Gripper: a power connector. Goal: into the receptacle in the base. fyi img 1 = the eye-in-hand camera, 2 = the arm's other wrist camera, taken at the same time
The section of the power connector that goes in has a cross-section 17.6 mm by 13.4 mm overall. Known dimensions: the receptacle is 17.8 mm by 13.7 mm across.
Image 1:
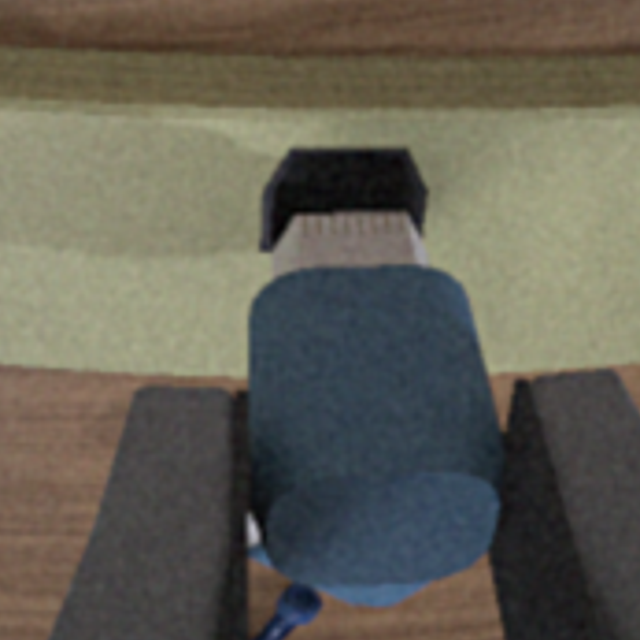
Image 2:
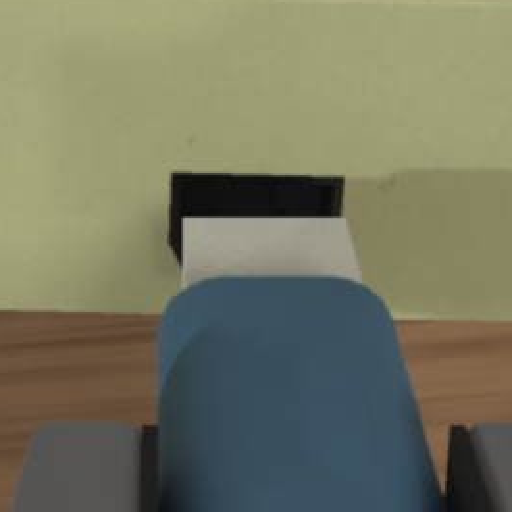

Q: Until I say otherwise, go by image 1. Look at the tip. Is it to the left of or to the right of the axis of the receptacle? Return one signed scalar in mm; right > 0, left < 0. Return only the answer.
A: -0.4
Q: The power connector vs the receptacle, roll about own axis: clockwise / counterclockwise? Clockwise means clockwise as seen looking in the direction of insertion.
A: Counterclockwise
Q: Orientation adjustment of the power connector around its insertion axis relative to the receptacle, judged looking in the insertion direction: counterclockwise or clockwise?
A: clockwise
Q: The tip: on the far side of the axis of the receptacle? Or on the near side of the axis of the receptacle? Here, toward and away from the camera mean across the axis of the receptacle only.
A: Far side
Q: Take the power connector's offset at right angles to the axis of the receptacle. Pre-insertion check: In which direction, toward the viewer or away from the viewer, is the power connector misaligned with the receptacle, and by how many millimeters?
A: Away from the viewer, 2.0 mm
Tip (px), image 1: [348, 259]
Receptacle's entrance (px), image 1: [345, 202]
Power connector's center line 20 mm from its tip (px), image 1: [363, 379]
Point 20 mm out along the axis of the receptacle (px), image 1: [358, 309]
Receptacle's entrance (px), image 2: [254, 233]
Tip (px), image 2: [262, 268]
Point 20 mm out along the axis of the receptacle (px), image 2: [271, 361]
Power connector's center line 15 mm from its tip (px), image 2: [276, 372]
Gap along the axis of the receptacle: 8.7 mm
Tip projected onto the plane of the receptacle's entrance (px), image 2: [255, 218]
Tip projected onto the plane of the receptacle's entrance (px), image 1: [343, 215]
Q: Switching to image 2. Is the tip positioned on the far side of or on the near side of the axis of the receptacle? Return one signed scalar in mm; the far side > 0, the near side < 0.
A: -2.0
